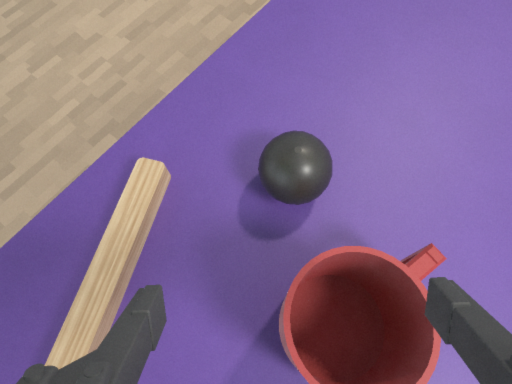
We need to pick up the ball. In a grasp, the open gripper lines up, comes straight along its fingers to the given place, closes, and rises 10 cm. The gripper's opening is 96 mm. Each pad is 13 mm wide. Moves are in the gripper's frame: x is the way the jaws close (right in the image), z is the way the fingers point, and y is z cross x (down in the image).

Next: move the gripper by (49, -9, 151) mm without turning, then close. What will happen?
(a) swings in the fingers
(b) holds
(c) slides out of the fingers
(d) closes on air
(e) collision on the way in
e
